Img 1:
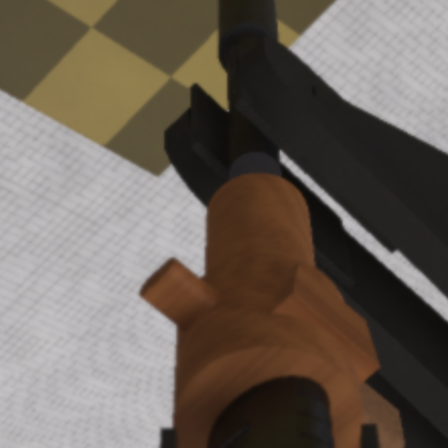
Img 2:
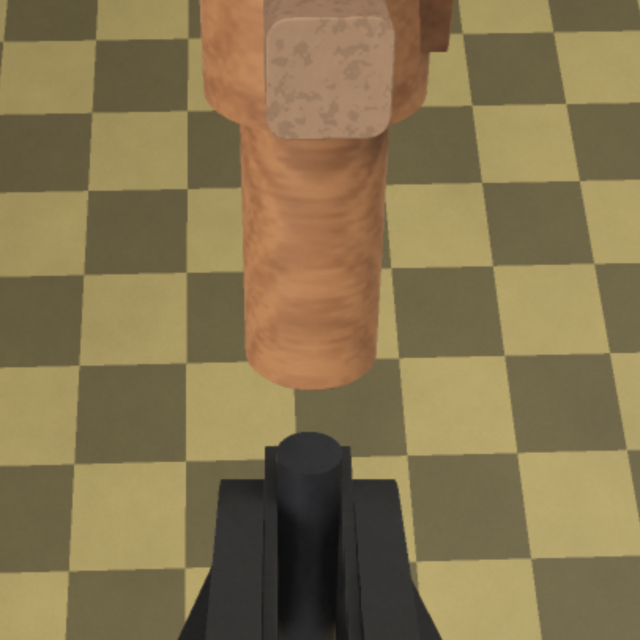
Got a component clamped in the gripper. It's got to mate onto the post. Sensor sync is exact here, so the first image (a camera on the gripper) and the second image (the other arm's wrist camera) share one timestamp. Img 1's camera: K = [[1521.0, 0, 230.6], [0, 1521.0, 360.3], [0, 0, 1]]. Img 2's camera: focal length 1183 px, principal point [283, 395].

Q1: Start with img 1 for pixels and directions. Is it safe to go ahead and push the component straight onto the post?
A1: Yes. It's lined up and straight, so guide it straight on.
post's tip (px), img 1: [255, 176]
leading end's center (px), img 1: [257, 219]
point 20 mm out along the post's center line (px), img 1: [259, 261]
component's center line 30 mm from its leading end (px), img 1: [265, 371]
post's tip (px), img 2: [309, 452]
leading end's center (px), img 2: [310, 353]
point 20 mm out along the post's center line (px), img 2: [312, 253]
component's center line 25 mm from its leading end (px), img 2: [315, 58]
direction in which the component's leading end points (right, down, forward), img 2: [0.00, 0.80, 0.61]
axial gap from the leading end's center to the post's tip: 11 mm
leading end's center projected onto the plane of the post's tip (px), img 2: [309, 452]
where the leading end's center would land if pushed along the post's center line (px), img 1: [255, 176]
